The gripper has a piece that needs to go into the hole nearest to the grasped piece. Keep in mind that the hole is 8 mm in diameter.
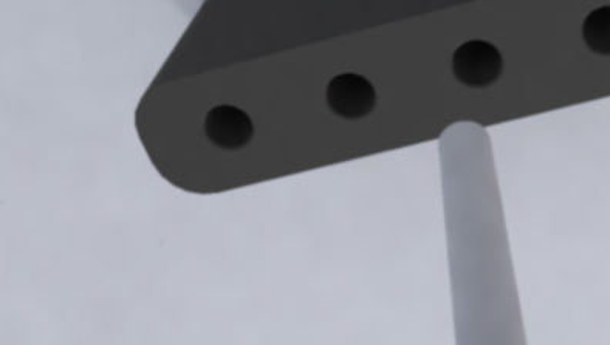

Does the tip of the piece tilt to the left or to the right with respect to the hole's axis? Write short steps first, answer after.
Tip at [464, 142]
30 mm back along its center line: [480, 264]
If it were straight, that would be at [454, 268]
The difference has a component of 25.4 px to the right
At about 8.54 px/mm, that's 25.4 / 8.54 = 3.0 mm
Its tail end leans asin(3.0 / 30) = 6° that way, so its tip points to the left
=> Left
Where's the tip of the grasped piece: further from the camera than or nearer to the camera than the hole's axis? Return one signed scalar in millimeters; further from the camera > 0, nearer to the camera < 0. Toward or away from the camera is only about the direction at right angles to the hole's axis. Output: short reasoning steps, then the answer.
Tip at [464, 142], hole at [476, 63]
Gap along the axis ≈ 20.5 mm
Pushed straight in, it lands at [469, 78]
Its miss has a component of 14.9 px further from the camera
Scale that way ≈ 5.72 px/mm
Offset = 14.9 / 5.72 = 2.6 mm
=> 2.6
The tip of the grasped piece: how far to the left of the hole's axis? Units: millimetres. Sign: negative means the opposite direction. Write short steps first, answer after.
Tip at [464, 142], hole at [476, 63]
Gap along the axis ≈ 20.5 mm
Pushed straight in, it lands at [469, 78]
Its miss has a component of 6.8 px to the left
Scale that way ≈ 6.35 px/mm
Offset = 6.8 / 6.35 = 1.1 mm
=> 1.1
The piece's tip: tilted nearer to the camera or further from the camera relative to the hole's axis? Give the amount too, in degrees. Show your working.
If it were straight, the piece would be seen about 30° from end-on
It's seen about 29° from end-on
Its tail end leans 30 - 29 = 1° nearer to the camera, so its tip points further from the camera
=> Further, 1°
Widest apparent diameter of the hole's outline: 51 px
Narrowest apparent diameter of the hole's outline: 46 px
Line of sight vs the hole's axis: 25°
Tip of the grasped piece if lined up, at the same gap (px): [473, 126]
